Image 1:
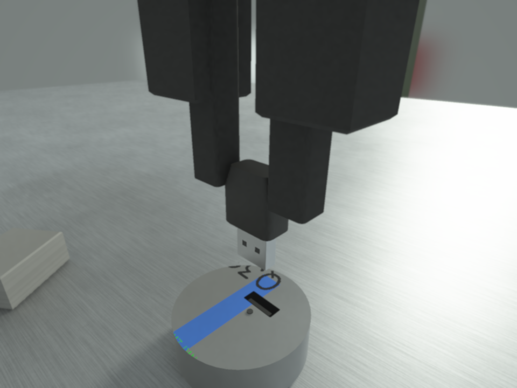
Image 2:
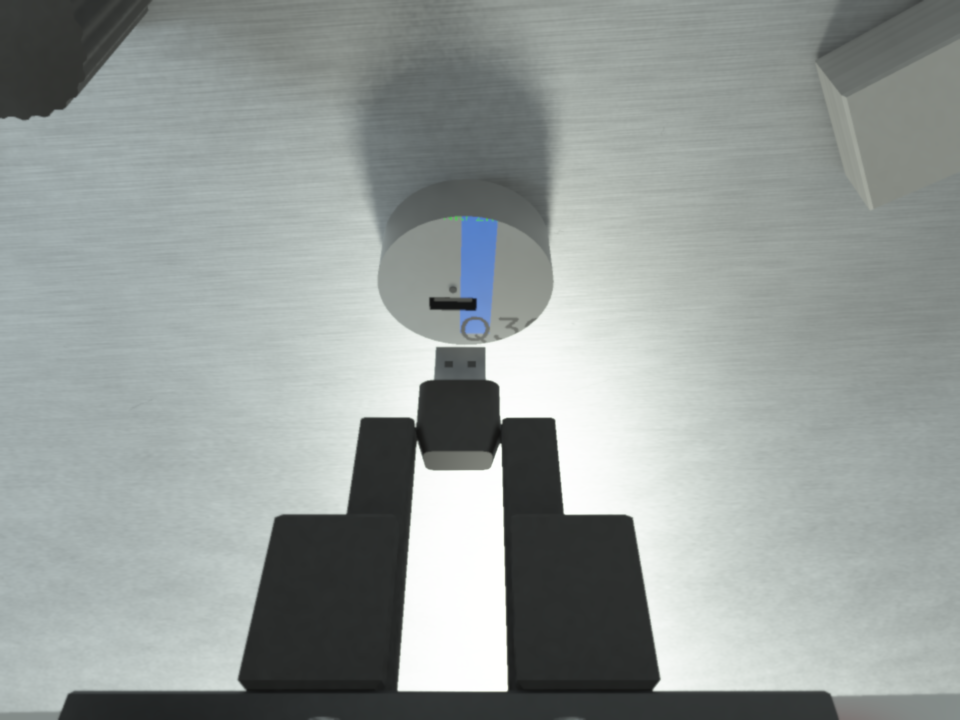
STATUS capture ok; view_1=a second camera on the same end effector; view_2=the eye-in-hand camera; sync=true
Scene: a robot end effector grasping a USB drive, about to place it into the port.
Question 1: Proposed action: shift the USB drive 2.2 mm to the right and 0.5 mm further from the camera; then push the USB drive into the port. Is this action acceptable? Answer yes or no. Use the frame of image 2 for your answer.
No. That move goes the wrong way. Roll the USB drive 2 deg clockwise, as seen from its rear end. Move the USB drive 2.2 mm to the left and 0.5 mm further from the camera. Then push it straight in.
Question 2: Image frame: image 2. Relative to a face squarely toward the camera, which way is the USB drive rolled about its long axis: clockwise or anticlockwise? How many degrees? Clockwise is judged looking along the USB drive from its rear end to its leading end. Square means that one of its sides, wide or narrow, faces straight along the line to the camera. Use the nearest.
anticlockwise, 2 deg
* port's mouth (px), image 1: (261, 303)
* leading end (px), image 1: (255, 259)
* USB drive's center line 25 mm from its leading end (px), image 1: (256, 184)
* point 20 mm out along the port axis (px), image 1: (262, 252)
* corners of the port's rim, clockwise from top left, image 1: (243, 297), (253, 290), (280, 309), (270, 317)
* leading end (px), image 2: (460, 351)
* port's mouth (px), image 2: (453, 303)
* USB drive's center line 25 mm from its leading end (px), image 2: (458, 441)
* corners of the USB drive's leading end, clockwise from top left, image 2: (435, 345), (486, 345), (485, 357), (436, 357)
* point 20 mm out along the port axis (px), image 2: (451, 364)
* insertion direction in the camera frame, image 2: [-0.01, -0.77, 0.63]
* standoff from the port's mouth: 16.4 mm
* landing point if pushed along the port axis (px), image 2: (461, 302)
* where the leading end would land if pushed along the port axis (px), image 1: (255, 300)
